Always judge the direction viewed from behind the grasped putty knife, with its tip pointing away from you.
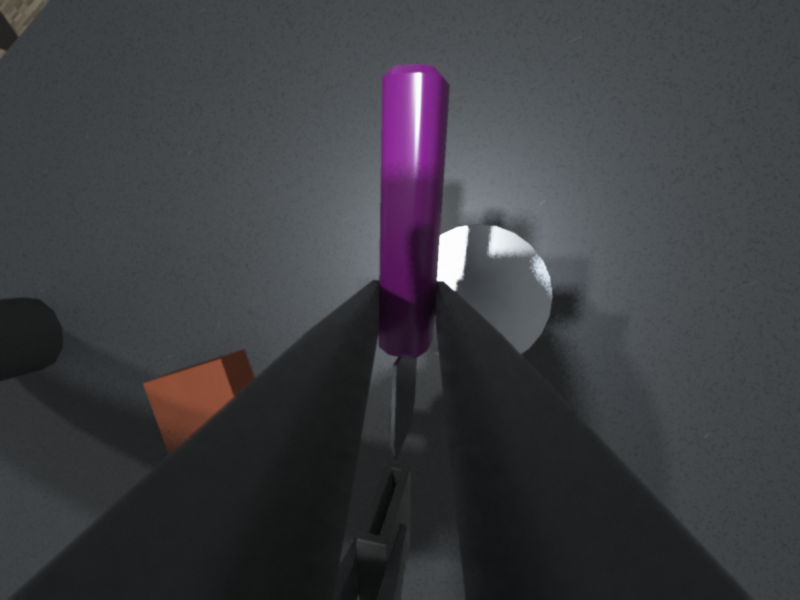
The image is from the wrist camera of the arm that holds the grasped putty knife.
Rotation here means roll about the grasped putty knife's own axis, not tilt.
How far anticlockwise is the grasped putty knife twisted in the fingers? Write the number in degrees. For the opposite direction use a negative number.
-14
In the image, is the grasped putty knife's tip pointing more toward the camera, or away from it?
Away
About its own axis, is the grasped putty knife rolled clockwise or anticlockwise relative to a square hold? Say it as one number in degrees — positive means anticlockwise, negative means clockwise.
-14
